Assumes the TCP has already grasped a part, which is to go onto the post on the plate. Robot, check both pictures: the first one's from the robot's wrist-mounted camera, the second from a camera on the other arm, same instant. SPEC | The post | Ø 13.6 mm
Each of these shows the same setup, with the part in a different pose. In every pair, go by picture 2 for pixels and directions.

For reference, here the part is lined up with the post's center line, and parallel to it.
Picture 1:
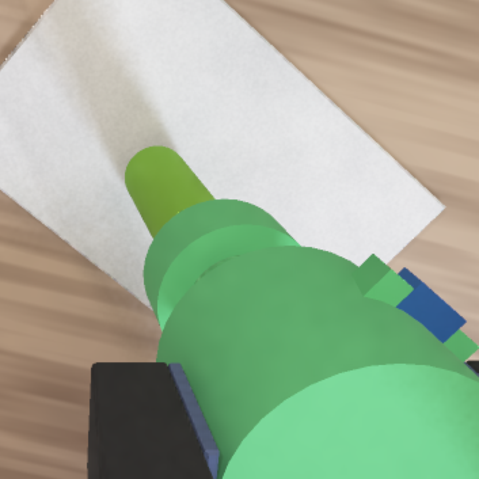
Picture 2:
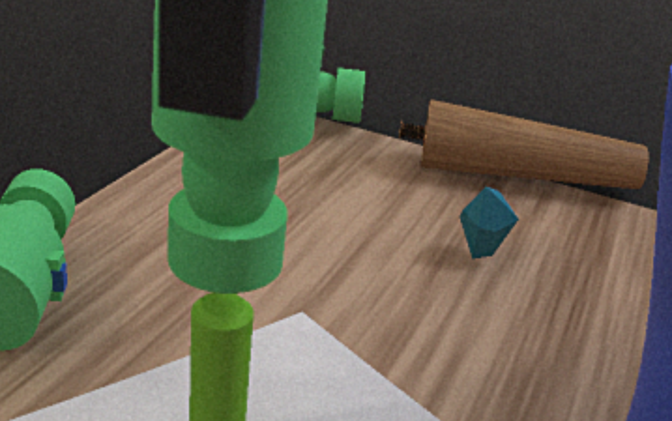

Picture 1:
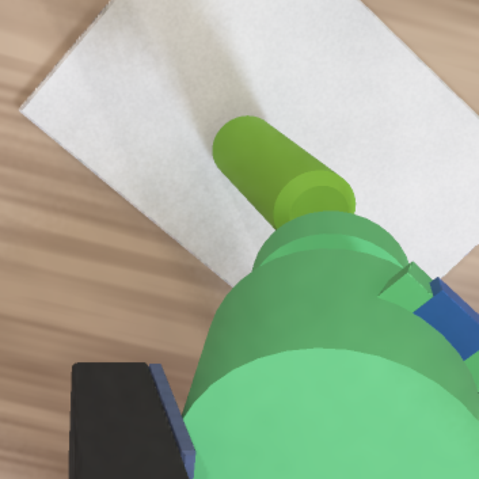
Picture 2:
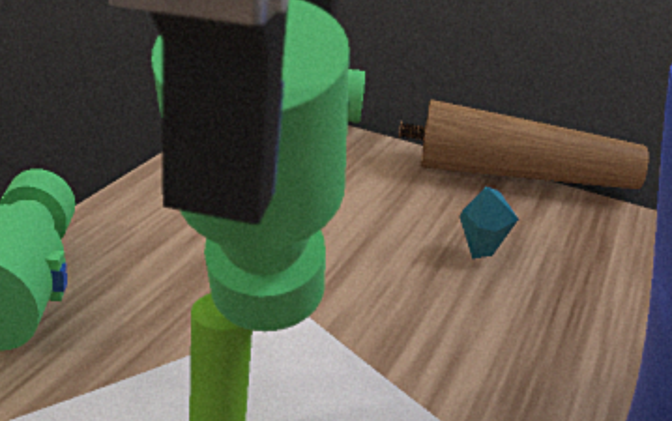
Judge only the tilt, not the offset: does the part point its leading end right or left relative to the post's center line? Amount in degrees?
right, 6 degrees
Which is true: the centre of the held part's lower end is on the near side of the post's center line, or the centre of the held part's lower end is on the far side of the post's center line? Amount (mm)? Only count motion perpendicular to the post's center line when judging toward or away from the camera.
near side, 1.6 mm
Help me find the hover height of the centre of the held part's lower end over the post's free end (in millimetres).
7.0 mm

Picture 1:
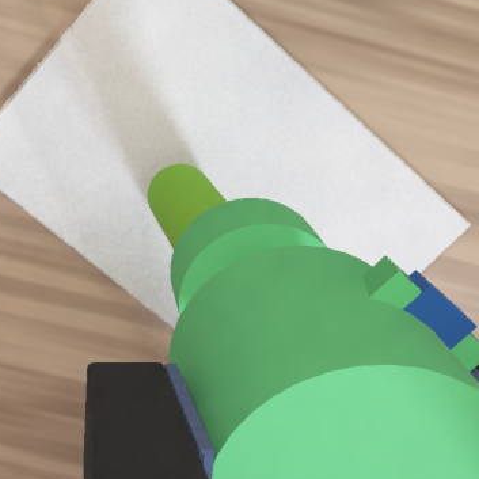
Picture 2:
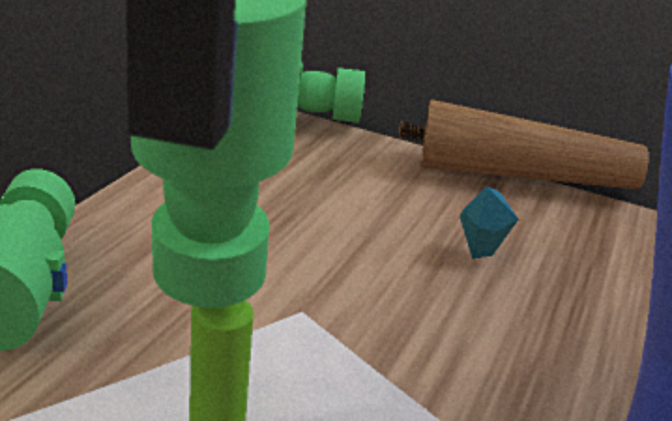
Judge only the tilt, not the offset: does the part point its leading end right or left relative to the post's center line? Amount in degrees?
right, 1 degree
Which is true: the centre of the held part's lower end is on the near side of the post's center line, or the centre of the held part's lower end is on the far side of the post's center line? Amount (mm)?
far side, 0.8 mm
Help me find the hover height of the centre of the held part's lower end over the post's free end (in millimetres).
7.7 mm
